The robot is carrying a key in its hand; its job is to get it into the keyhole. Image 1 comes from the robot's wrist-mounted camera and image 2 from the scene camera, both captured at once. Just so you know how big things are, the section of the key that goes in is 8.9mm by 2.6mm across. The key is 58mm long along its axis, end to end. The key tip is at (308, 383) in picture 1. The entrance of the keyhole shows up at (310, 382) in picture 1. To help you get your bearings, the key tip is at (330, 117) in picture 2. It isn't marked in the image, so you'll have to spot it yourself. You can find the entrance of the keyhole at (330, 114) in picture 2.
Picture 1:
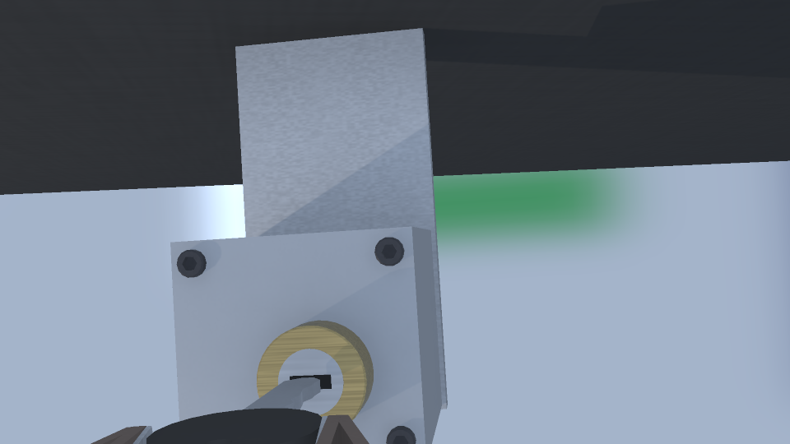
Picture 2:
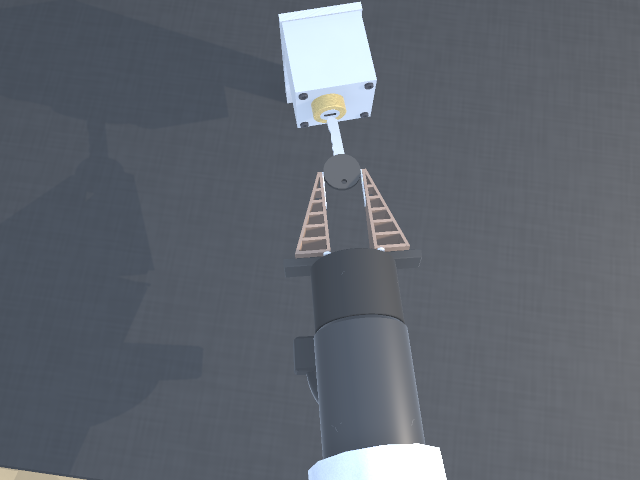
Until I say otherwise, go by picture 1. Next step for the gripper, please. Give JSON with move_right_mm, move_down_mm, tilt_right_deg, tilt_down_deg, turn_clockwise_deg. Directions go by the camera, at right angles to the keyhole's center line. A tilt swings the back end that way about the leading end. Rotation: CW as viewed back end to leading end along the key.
{"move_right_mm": 0.0, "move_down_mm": 0.2, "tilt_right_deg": 0, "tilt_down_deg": 0, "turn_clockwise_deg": 0}
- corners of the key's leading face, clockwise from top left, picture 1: (301, 377), (313, 377), (314, 389), (302, 389)
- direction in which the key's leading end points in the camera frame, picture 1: [0.13, 0.03, 0.99]
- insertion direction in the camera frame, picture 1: [0.13, 0.03, 0.99]
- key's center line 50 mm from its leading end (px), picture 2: (343, 179)
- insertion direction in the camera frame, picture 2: [-0.18, -0.94, 0.28]
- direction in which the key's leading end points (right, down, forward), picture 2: [-0.18, -0.94, 0.28]
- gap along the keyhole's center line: 2.3 mm
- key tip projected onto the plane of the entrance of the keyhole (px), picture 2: (329, 114)
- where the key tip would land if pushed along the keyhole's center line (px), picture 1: (310, 381)
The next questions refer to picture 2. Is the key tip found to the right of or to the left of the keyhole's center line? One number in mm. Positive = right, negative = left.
0.0
